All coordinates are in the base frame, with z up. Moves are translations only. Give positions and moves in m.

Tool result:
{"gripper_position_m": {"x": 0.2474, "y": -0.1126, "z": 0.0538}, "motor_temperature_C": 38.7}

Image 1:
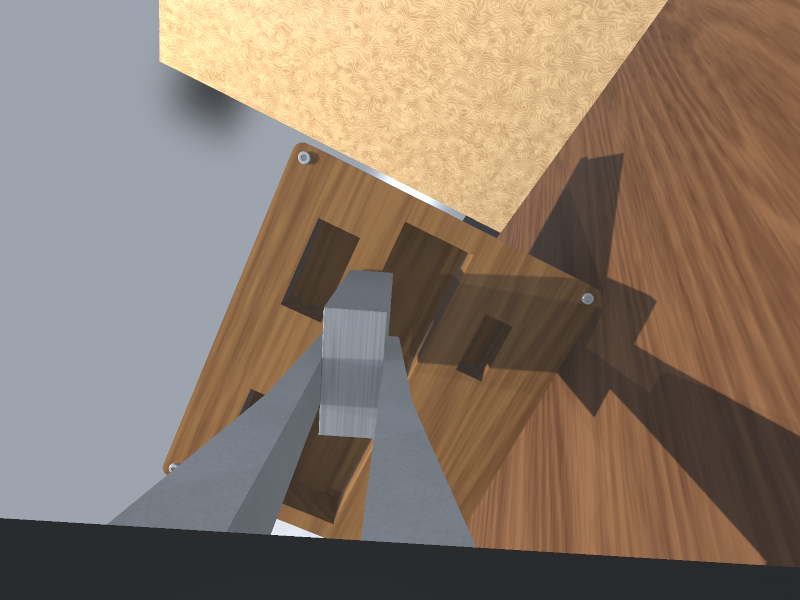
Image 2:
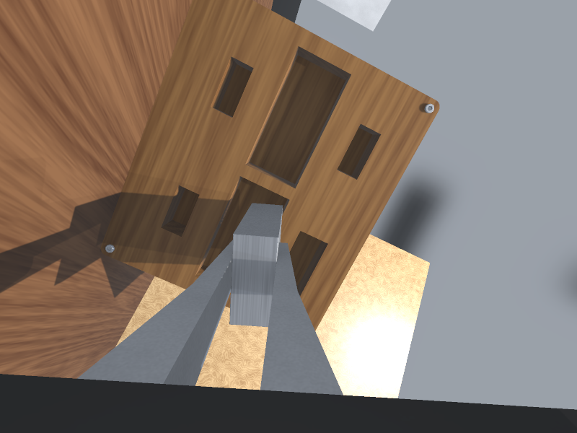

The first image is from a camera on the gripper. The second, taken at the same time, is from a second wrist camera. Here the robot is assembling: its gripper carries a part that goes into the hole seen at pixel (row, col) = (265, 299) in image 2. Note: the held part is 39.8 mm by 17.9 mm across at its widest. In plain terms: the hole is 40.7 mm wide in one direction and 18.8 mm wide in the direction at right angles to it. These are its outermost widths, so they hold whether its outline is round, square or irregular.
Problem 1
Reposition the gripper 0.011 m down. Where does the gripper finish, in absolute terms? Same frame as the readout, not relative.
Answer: {"x": 0.2474, "y": -0.1126, "z": 0.0428}
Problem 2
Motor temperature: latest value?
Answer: 38.7 C
